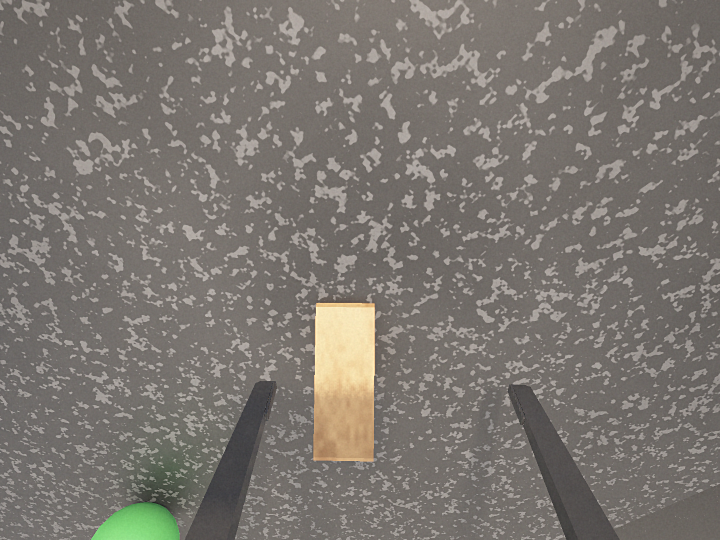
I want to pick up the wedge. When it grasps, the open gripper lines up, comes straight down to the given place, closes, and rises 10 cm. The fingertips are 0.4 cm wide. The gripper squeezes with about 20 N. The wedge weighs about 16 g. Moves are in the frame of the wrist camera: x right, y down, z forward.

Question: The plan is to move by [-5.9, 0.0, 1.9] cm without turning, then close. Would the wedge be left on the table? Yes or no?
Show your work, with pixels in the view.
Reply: Open fingertips: [156, 373] and [362, 376]
Their height above the table: 0.7 cm
Way in: a finger hits the wedge at [363, 417].
Answer: Yes

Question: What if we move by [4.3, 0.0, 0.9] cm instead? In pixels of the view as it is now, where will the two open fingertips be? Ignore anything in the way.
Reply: [380, 378] and [601, 381]

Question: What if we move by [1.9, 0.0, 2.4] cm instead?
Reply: [327, 369] and [529, 372]
